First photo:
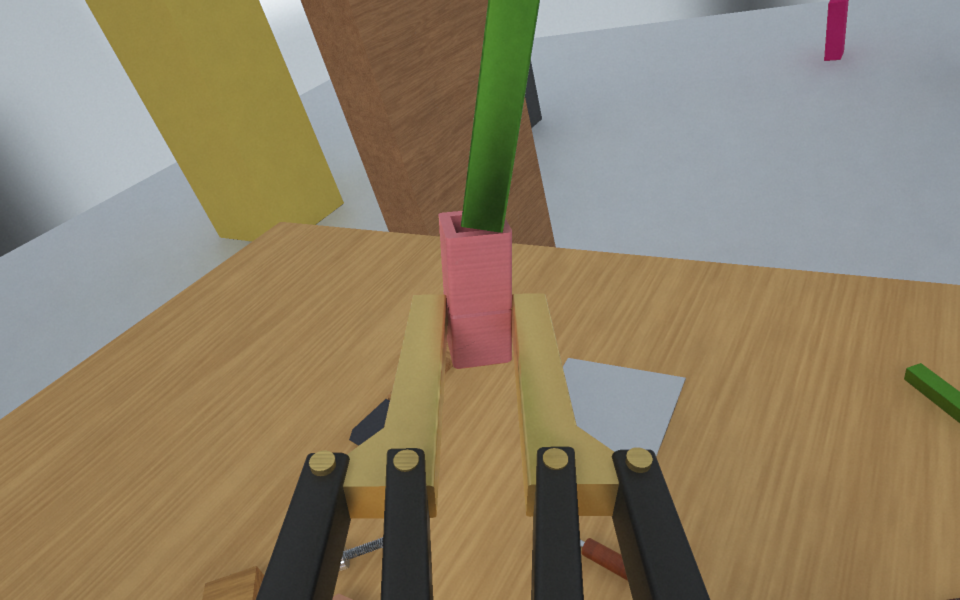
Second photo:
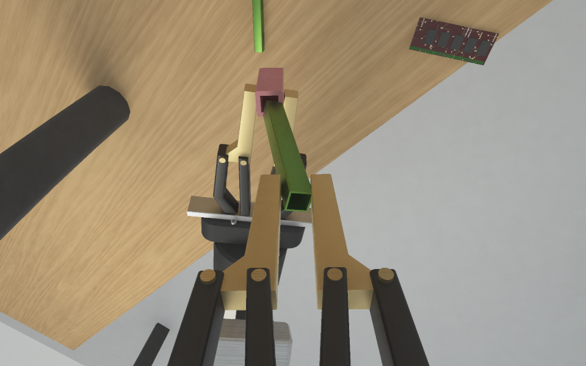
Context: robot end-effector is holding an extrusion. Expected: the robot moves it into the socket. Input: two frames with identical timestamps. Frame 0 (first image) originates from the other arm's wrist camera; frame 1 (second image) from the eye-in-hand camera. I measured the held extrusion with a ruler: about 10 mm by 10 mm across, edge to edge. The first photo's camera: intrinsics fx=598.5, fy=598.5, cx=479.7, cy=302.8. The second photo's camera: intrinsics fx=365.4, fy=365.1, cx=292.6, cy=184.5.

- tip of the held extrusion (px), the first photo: [482, 222]
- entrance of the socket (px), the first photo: [474, 222]
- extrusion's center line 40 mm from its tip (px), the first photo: [508, 41]
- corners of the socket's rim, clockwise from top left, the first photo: [450, 216], [491, 212], [499, 228], [456, 232]
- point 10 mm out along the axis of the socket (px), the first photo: [472, 182]
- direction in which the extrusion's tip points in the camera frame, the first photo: [-0.13, 0.86, 0.49]
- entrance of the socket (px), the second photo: [269, 104]
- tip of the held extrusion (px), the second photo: [272, 109]
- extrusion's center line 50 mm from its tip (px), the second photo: [285, 155]
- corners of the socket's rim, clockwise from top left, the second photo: [260, 95], [278, 95], [278, 112], [261, 112]
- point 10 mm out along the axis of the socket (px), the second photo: [268, 111]
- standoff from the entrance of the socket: 1.1 mm
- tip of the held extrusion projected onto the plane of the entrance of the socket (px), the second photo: [272, 108]
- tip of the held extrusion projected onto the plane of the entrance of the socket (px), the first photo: [483, 226]
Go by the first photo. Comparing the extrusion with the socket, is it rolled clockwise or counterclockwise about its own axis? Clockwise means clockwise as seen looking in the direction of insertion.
clockwise
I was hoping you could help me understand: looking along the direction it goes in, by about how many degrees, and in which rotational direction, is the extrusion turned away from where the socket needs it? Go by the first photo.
13.9° clockwise
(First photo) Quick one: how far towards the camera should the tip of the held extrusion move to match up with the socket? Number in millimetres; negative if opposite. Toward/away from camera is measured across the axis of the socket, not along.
-2.5
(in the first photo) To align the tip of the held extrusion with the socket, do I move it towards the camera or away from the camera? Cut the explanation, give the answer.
away
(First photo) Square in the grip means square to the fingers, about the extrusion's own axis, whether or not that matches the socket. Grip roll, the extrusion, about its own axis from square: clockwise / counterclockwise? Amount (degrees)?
clockwise, 13.9 degrees
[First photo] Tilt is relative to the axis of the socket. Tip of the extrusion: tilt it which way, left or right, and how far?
8.9° to the right
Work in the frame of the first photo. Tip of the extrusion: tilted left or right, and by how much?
Left by 8.9°
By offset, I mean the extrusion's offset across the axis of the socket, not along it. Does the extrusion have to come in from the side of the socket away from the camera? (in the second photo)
Yes
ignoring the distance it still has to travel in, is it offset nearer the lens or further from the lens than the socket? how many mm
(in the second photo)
further from the lens, 2.6 mm
